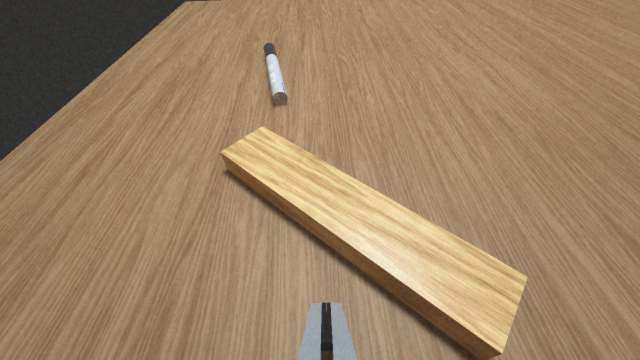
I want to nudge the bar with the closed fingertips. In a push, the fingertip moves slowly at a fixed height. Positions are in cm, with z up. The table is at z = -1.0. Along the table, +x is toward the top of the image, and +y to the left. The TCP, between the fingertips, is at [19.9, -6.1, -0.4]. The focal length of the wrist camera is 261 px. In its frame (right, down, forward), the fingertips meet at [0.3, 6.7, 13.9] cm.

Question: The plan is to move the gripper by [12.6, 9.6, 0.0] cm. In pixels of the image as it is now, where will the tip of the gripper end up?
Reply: [212, 152]

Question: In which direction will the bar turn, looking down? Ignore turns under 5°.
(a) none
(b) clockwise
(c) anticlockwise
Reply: a

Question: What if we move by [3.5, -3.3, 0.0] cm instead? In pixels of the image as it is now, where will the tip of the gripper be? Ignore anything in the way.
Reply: [377, 245]

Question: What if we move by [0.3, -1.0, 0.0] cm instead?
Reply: [345, 299]

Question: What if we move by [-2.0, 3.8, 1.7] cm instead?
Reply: [239, 343]

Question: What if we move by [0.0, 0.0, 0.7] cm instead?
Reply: [326, 301]
